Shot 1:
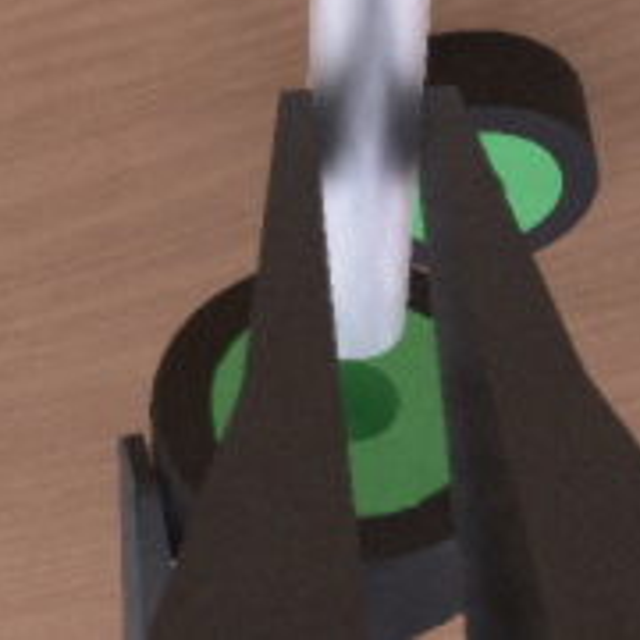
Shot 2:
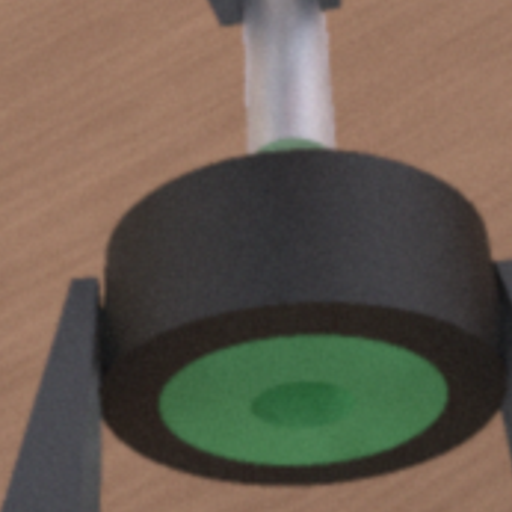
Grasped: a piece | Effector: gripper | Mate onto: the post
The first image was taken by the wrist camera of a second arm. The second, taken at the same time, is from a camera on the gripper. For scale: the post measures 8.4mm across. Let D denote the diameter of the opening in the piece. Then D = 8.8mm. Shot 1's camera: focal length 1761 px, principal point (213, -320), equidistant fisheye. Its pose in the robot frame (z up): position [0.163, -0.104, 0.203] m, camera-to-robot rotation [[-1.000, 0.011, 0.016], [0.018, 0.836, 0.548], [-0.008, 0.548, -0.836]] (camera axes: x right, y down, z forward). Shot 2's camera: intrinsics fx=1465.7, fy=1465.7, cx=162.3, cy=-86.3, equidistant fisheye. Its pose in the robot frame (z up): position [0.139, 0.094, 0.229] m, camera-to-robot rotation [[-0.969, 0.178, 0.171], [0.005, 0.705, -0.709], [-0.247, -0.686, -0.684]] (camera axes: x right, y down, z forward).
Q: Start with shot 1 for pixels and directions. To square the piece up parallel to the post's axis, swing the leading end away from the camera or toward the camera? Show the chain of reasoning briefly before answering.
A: Leading end at (348, 400)
10 mm back along its center line: (342, 462)
If it were straight, that would be at (344, 469)
The difference has a component of 6.8 px away from the camera
At about 8.61 px/mm, that's 6.8 / 8.61 = 0.8 mm
Its tail end leans asin(0.8 / 10) = 5° that way, so its leading end points toward the camera
So: Away
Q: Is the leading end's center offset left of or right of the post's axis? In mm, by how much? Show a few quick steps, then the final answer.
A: Leading end at (348, 400), post at (353, 321)
Gap along the axis ≈ 10.6 mm
Pushed straight on, it lands at (353, 320)
Its miss has a component of 0.4 px right
Scale that way ≈ 12.22 px/mm
Offset = 0.4 / 12.22 = 0.0 mm
So: 0.0 mm
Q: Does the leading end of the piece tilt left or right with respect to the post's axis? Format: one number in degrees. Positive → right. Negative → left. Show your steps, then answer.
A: Leading end at (348, 400)
10 mm back along its center line: (342, 462)
If it were straight, that would be at (344, 469)
The difference has a component of 2.4 px left
At about 11.14 px/mm, that's 2.4 / 11.14 = 0.2 mm
Its tail end leans asin(0.2 / 10) = 1° that way, so its leading end points right
So: 1
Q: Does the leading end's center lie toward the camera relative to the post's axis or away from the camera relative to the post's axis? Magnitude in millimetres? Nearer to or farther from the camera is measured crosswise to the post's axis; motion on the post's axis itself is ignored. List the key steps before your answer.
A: Shot 1: leading end at (348, 400), post at (353, 321)
Shot 2: leading end at (297, 257), post at (292, 167)
Let g be the gap along the axis, d the offset away from shot 1's camera, and s the offset to the right in shot 1
s ≈ 0.0 mm
In shot 1 it looks 7.0 mm out along the axis: 0.67 g - 0.75 d = 7.0
In shot 2 it looks 8.1 mm out along the axis: 0.76 g + 0.63 d - 0.16 s = 8.1
Solving: g = 10.6 mm, d = 0.1 mm
So: Away, 0.1 mm
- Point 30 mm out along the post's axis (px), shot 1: (340, 528)
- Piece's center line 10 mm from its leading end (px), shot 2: (301, 355)
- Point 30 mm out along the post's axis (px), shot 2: (304, 445)
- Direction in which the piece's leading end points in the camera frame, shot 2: [0.02, -0.69, 0.72]
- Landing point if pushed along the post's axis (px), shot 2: (293, 167)
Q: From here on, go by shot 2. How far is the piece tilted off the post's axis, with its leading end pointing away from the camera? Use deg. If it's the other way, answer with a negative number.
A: -5
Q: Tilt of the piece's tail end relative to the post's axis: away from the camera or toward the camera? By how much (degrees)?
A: Away, 5°
